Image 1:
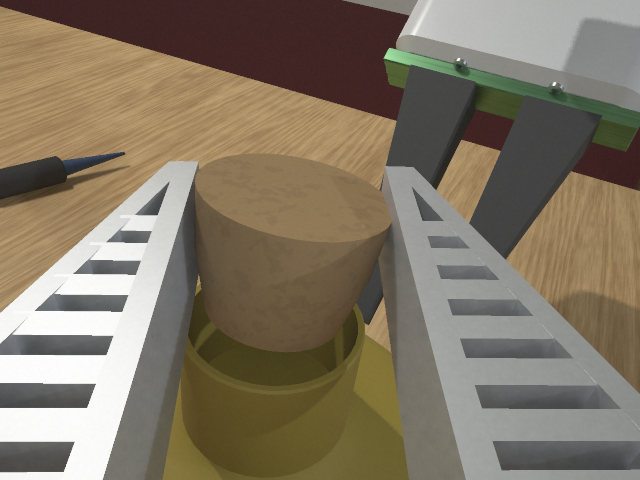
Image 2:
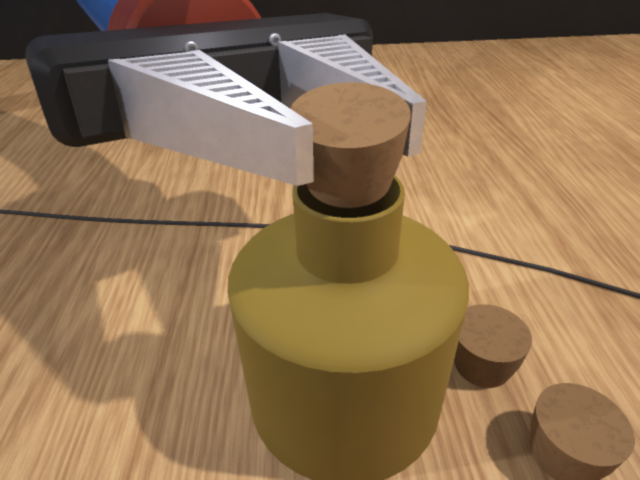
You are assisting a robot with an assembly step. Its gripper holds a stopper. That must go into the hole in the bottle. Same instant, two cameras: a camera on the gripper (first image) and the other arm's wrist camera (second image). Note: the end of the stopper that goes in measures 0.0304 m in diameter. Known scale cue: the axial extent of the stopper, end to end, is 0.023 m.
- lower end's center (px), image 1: (274, 305)
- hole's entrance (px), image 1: (273, 318)
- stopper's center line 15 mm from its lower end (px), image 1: (288, 233)
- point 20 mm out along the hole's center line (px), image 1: (281, 228)
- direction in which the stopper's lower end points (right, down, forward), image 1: [-0.19, 0.86, 0.47]
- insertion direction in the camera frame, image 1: [-0.11, 0.81, 0.57]
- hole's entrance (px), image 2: (348, 188)
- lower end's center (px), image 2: (348, 179)
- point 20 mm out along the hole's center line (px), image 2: (349, 126)
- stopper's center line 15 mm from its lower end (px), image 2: (348, 137)
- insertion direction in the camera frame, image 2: [0.02, 0.79, 0.62]
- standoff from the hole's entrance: 3.1 mm
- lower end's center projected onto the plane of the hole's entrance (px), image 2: (348, 188)
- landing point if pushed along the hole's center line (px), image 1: (273, 318)
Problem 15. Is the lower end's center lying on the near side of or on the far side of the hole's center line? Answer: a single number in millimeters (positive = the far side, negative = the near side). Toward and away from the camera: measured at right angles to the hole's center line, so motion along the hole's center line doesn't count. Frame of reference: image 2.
0.0
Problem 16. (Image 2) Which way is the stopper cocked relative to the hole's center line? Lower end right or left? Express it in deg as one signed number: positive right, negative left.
0
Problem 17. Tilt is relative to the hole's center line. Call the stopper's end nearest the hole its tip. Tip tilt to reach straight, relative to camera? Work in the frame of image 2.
8° toward the camera.
